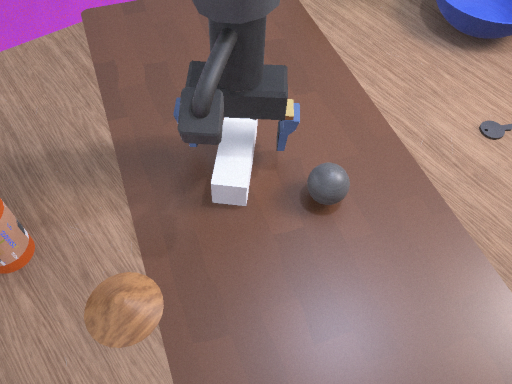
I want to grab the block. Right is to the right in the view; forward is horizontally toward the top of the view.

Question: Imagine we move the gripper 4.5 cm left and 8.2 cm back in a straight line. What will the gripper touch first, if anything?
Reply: The block
